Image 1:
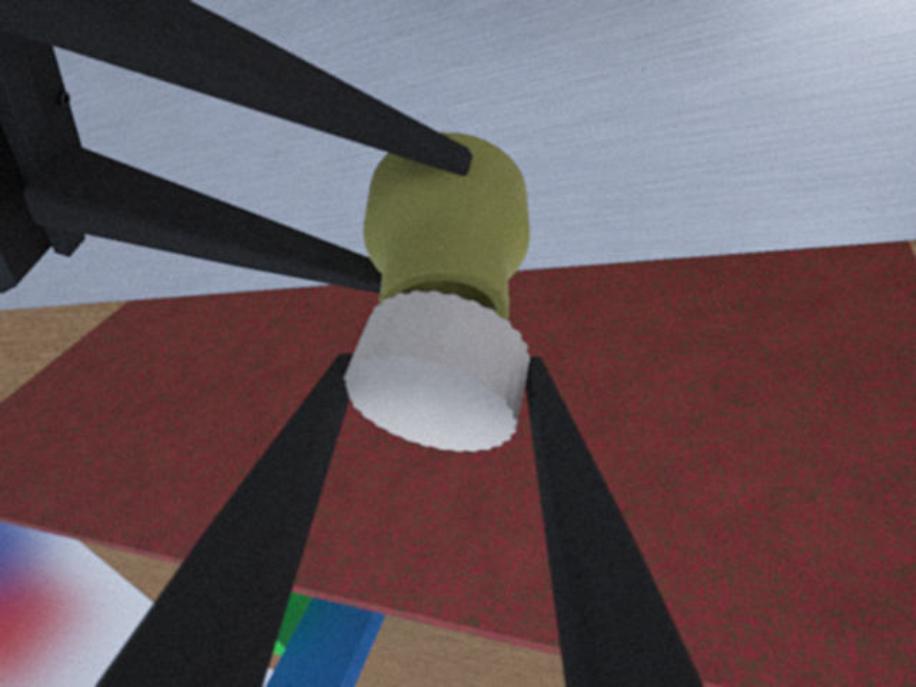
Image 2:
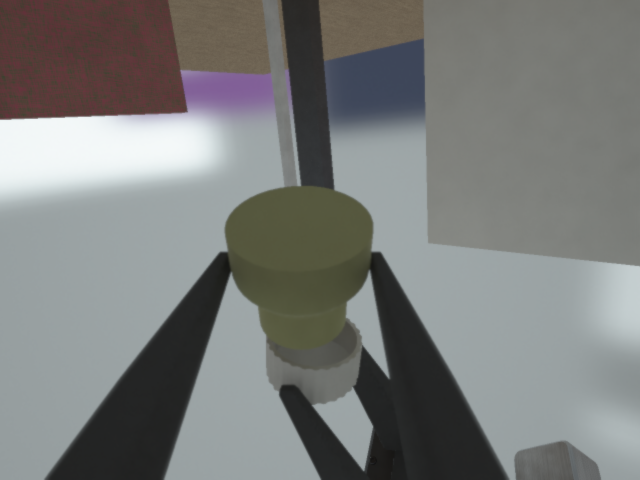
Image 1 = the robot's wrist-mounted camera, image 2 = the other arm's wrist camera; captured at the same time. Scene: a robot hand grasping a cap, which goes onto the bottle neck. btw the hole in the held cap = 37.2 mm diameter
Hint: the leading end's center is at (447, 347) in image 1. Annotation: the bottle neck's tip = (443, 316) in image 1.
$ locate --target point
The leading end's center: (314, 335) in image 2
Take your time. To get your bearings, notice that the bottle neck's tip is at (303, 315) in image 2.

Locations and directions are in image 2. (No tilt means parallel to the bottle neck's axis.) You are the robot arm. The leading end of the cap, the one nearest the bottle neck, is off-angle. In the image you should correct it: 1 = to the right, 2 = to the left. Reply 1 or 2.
2

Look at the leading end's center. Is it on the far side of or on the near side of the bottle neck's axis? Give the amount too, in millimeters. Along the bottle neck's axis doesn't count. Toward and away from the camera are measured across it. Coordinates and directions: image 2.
0 mm

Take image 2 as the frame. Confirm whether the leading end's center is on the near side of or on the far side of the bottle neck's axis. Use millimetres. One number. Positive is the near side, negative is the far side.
0

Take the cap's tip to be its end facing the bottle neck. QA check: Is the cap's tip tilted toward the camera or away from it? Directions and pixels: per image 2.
The tip is tilted 12° away from the camera.

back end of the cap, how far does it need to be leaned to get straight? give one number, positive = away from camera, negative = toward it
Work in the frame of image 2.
+12°

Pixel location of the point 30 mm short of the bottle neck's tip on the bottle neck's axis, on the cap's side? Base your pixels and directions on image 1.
(439, 413)

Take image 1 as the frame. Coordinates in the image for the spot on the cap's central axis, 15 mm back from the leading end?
(432, 397)

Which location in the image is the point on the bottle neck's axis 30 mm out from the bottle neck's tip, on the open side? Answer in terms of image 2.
(304, 359)

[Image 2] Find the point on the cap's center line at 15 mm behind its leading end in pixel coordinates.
(312, 362)

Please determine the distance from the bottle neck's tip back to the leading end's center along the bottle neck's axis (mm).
13 mm

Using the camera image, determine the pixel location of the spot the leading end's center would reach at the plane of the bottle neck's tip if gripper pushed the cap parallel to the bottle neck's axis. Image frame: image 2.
(314, 314)

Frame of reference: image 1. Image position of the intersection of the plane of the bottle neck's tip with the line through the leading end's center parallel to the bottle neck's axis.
(449, 306)

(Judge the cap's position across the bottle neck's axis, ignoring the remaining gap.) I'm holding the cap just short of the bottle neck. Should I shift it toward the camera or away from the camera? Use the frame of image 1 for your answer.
I should shift it away from the camera.

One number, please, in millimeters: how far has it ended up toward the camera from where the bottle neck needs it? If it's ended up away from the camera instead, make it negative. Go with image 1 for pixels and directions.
+4 mm
